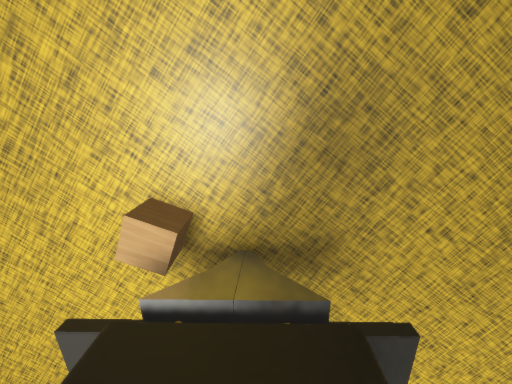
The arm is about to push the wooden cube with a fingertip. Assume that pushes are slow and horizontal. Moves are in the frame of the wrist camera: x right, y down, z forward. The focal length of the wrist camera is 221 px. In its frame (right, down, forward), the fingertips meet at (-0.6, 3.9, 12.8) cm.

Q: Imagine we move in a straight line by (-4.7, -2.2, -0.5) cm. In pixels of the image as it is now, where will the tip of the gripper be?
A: (161, 223)

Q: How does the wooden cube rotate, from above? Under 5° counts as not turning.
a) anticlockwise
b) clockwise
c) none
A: a
